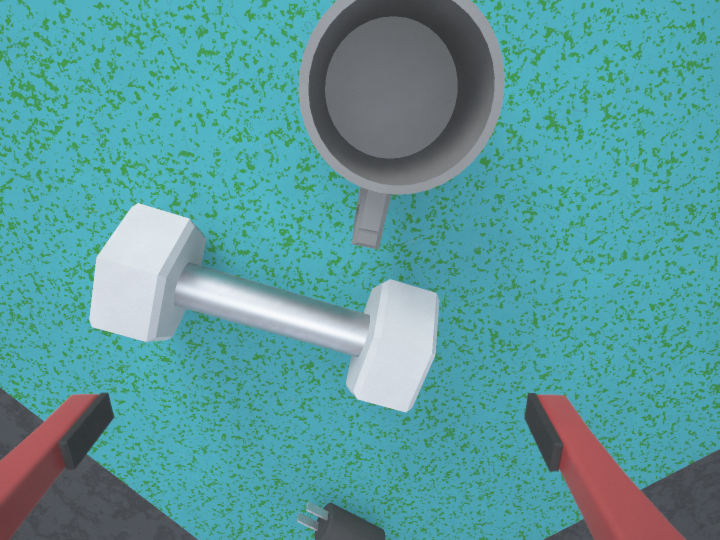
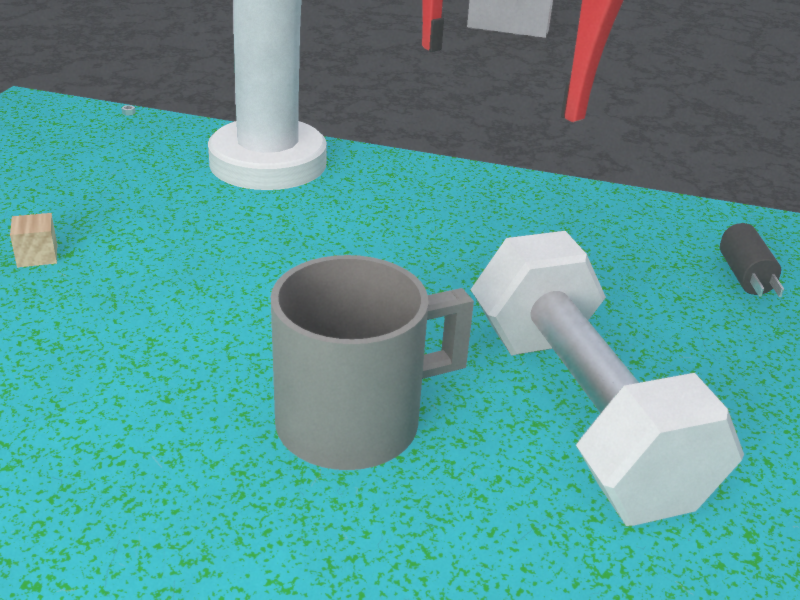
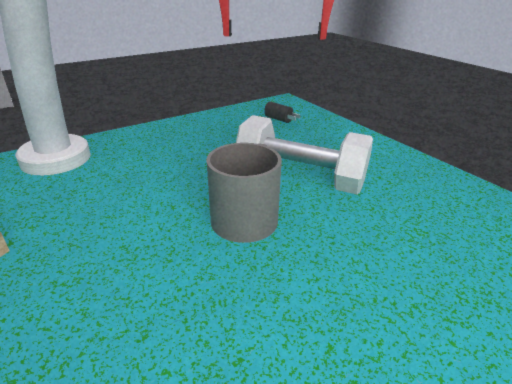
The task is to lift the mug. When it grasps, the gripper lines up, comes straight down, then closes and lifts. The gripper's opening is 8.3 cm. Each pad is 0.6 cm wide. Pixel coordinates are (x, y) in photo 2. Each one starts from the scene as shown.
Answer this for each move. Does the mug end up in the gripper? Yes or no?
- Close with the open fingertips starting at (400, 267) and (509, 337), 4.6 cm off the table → No
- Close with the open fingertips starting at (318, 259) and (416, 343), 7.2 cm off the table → Yes
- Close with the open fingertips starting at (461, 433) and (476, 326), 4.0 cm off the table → No
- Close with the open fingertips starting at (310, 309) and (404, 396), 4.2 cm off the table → Yes
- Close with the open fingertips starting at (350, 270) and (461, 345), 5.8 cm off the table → Yes
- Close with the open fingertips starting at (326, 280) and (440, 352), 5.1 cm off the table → Yes
